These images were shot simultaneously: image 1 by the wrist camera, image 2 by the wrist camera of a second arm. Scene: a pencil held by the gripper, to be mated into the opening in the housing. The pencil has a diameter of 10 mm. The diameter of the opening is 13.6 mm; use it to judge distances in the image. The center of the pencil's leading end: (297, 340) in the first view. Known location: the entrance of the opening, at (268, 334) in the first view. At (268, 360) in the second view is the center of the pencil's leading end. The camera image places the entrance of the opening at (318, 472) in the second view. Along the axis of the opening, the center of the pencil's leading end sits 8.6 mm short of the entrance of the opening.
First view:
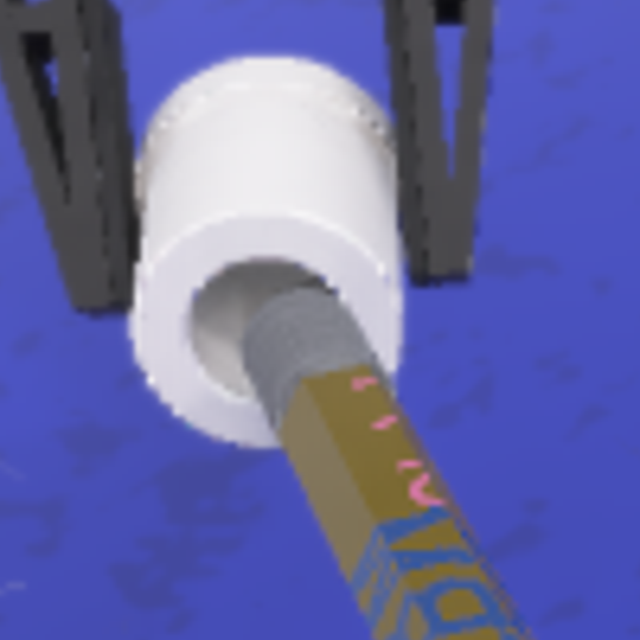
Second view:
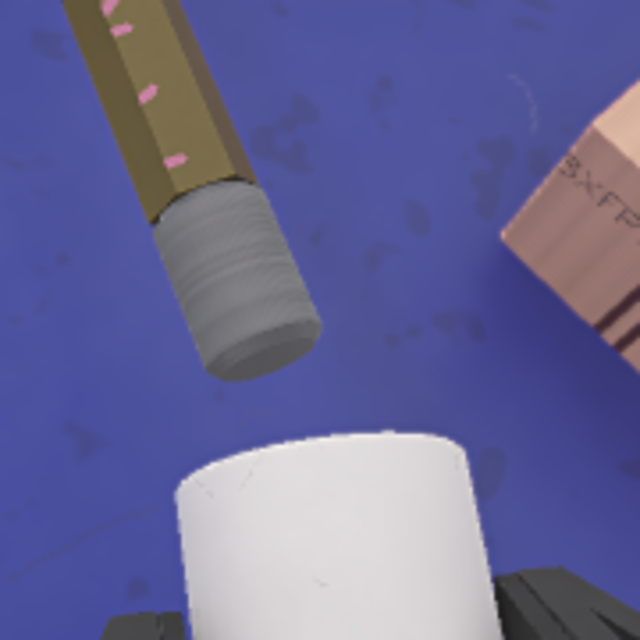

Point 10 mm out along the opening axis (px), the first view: (266, 391)
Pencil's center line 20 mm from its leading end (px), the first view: (357, 454)
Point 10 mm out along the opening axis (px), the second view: (299, 354)
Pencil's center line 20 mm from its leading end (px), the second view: (181, 149)
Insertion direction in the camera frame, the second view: [0.11, 0.91, -0.40]
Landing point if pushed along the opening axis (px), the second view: (284, 465)
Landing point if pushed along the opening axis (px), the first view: (298, 292)
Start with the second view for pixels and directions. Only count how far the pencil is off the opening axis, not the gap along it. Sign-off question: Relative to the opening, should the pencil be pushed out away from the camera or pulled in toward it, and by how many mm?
Out away from the camera, 4.0 mm
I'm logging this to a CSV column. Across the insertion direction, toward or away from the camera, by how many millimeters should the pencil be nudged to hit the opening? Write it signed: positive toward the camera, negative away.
-4.0
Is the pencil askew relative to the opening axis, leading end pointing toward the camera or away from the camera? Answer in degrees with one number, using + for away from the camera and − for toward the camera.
2.4
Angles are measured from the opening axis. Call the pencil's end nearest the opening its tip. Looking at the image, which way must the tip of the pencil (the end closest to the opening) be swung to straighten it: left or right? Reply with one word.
left
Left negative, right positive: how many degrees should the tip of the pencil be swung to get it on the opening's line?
-13.4°
